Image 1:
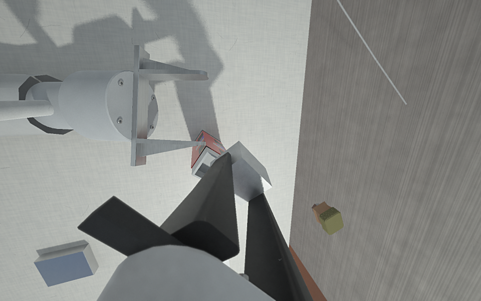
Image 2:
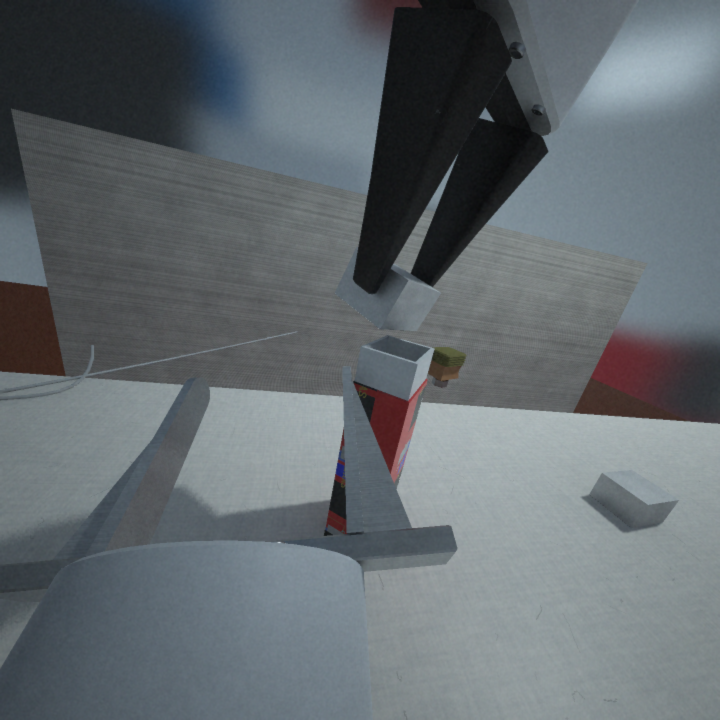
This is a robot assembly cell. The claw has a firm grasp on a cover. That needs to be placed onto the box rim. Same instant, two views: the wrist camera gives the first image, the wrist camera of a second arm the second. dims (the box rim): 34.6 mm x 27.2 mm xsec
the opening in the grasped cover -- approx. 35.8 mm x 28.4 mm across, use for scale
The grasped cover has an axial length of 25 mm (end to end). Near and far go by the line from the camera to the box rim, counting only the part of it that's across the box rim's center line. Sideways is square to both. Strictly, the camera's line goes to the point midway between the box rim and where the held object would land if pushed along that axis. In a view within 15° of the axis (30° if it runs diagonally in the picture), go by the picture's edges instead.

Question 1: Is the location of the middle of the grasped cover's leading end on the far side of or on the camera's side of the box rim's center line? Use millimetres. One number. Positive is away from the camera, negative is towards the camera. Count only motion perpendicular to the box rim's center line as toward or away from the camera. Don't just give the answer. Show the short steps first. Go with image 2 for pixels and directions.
Image 2: leading end at (377, 313), box rim at (400, 347)
Image 1: leading end at (238, 165), box rim at (215, 171)
Let g be the gap along the axis, d the offset away from image 2's camera, and s the offset to the right in image 2
s ≈ -15.1 mm
In image 2 it looks 15.3 mm out along the axis: 0.97 g + 0.26 d + 0.01 s = 15.3
In image 1 it looks 22.6 mm across the axis (right is positive): 0.87 d - 0.49 s = 22.6
Solving: g = 11.2 mm, d = 17.5 mm
Final answer: 17.5

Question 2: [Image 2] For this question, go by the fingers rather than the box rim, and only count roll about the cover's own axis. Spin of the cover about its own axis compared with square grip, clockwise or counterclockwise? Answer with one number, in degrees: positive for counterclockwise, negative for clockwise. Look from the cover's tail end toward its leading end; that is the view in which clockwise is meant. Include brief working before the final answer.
Across its leading end, its midline runs from (357, 298) to (400, 330)
Square in the fingers, that would run from (358, 298) to (399, 330)
So it's rolled about 2° counterclockwise
Final answer: 2

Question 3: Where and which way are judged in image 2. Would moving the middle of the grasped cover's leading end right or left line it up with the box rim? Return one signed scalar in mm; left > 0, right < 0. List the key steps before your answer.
Leading end at (377, 313), box rim at (400, 347)
Gap along the axis ≈ 11.4 mm
Pushed straight on, it lands at (373, 333)
Its miss has a component of 28.7 px left
Scale that way ≈ 1.9 px/mm
Offset = 28.7 / 1.9 = 15.1 mm
Final answer: -15.1

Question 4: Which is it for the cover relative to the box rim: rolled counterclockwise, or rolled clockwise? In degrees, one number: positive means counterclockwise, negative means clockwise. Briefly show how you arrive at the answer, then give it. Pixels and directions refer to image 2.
Across its leading end, its midline runs from (357, 298) to (400, 330)
Matched to the box rim, that would run from (354, 297) to (402, 330)
So it's rolled about 12° clockwise
Final answer: -12

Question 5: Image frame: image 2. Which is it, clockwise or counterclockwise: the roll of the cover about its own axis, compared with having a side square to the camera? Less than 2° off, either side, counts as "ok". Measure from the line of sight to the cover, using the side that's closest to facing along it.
Clockwise

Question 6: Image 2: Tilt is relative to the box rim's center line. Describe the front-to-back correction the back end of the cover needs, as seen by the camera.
Leaning away from the camera

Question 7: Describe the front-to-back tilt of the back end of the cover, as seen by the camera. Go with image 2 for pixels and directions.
Leaning toward the camera

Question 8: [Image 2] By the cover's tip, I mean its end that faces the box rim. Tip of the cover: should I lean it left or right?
Right.

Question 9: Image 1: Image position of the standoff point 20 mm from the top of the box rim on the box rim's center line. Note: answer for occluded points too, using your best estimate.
(217, 180)

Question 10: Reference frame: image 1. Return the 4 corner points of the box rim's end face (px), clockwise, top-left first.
(207, 151), (236, 168), (221, 190), (191, 175)

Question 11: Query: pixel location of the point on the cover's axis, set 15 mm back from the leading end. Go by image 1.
(240, 176)

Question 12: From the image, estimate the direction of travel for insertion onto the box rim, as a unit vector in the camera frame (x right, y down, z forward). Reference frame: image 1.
[-0.26, -0.27, 0.93]

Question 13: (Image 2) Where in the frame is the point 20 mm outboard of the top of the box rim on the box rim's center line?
(409, 307)

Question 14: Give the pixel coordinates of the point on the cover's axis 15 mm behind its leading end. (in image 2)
(391, 288)

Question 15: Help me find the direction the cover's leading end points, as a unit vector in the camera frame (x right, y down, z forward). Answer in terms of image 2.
[-0.46, 0.79, 0.40]

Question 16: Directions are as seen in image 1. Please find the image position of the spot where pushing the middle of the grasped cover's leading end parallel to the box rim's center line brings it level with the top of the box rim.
(236, 161)
